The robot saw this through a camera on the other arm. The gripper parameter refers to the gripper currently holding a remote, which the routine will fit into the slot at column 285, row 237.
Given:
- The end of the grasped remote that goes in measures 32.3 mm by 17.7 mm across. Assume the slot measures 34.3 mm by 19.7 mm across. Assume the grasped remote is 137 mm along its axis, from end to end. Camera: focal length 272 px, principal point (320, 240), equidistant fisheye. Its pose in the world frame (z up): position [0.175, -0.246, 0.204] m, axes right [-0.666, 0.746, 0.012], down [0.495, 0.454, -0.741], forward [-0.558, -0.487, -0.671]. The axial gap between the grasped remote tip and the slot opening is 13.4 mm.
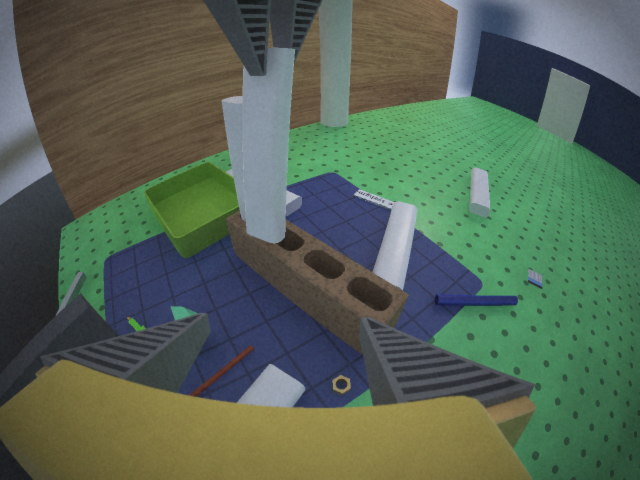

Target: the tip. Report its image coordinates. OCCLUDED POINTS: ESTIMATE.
(265, 233)
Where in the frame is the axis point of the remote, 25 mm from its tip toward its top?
(265, 206)
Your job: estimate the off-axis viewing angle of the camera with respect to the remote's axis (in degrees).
55
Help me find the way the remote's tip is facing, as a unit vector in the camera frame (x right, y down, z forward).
[-0.09, 0.80, 0.59]
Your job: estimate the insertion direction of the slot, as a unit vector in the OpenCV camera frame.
[-0.01, 0.74, 0.67]
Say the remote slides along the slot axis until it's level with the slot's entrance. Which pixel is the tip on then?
(267, 245)
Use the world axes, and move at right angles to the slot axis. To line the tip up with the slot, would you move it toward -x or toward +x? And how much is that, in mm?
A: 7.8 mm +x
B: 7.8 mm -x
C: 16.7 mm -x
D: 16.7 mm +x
C
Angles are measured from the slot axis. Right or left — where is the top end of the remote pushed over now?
It is pushed over to the right.
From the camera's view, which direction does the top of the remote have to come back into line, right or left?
Left
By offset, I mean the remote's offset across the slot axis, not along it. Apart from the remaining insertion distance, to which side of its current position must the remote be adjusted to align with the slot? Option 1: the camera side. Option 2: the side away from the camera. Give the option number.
2
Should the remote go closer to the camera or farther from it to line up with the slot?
Farther
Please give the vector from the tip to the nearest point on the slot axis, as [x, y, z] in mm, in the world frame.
[-16.7, 4.5, 0.0]
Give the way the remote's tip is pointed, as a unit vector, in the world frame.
[0.13, 0.01, -0.99]
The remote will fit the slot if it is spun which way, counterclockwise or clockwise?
clockwise
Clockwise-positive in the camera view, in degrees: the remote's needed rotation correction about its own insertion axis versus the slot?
17°
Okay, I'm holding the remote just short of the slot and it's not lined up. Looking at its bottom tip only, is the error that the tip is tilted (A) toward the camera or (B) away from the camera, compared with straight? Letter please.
A
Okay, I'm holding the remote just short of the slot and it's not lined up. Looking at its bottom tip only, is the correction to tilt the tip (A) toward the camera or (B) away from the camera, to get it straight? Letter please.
B
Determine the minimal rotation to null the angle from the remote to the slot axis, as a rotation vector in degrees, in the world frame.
[0, 7, 0]
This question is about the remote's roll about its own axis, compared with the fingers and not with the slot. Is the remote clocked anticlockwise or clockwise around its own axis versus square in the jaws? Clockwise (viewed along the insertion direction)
Anticlockwise
